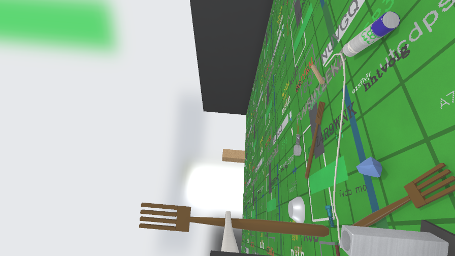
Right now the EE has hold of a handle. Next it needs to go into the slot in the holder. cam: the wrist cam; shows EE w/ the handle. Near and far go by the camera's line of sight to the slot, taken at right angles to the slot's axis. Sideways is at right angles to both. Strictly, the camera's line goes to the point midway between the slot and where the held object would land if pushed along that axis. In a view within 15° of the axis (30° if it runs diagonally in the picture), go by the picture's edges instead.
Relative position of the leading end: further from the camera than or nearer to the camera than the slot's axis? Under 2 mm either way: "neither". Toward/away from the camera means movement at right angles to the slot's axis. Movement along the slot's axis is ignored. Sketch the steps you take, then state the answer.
Leading end at (328, 231), slot at (345, 240)
Gap along the axis ≈ 7.2 mm
Pushed straight in, it lands at (337, 232)
Its miss has a component of 7.2 px further from the camera
Scale that way ≈ 0.76 px/mm
Offset = 7.2 / 0.76 = 9.5 mm
Answer: further

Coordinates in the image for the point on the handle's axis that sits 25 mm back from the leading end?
(295, 228)

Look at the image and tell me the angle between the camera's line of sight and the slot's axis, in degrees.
60 degrees

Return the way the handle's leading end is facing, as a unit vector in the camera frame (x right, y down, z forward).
[1.00, 0.09, 0.00]

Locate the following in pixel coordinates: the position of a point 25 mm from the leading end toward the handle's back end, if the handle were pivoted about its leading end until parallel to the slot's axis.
(295, 228)
